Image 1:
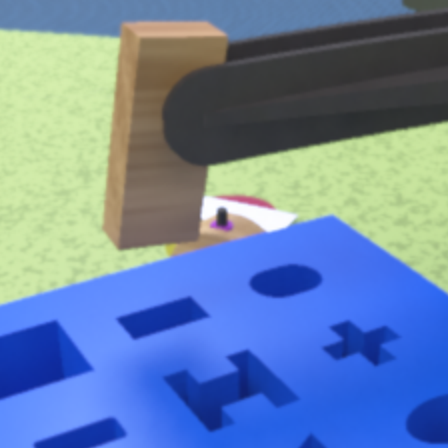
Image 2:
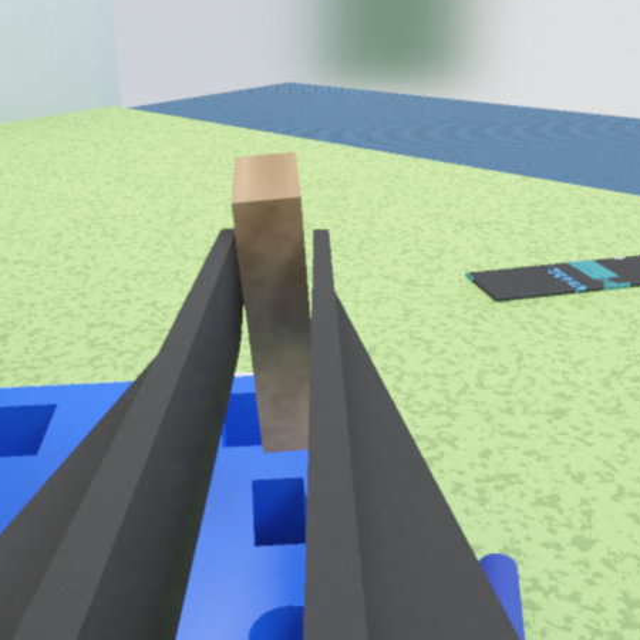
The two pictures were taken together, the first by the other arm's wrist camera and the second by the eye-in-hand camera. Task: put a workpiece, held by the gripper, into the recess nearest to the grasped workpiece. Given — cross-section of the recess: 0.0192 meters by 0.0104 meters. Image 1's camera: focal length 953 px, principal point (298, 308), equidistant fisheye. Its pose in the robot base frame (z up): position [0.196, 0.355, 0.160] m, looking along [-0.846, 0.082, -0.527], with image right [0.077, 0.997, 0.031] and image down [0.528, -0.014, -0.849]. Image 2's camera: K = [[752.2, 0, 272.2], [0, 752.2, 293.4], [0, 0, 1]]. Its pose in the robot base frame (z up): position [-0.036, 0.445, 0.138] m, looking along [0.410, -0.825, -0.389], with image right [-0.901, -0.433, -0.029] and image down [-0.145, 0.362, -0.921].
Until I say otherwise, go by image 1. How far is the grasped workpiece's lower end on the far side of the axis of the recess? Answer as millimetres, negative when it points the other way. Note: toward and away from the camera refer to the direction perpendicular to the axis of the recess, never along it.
1.8

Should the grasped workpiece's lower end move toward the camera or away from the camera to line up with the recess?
toward

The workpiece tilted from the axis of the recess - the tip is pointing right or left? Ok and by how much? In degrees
left, 8°

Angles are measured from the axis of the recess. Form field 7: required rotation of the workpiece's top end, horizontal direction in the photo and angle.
Left, 8°

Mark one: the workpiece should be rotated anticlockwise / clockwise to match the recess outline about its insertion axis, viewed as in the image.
anticlockwise

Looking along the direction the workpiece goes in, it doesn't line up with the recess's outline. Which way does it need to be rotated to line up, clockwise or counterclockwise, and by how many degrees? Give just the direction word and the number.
counterclockwise 3

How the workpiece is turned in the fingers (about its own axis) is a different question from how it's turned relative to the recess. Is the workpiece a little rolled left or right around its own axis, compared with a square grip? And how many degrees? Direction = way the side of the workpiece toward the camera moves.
right, 4°
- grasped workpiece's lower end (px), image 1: (150, 235)
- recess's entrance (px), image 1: (162, 317)
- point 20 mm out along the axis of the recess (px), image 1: (159, 238)
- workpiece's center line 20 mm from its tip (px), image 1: (159, 150)
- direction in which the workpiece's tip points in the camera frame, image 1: [-0.17, 0.84, 0.51]
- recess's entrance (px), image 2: (280, 509)
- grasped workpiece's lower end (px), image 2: (290, 416)
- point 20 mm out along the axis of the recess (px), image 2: (277, 419)
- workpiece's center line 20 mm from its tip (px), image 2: (280, 322)
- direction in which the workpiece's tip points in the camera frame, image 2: [0.09, 0.86, 0.50]
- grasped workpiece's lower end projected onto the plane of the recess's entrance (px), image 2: (292, 505)
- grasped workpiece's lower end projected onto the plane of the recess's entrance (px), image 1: (154, 313)

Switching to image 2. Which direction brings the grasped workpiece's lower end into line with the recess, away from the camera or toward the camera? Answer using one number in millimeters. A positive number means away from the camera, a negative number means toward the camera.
-1.1

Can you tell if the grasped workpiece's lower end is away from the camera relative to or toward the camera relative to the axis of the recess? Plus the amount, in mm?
away, 1.1 mm
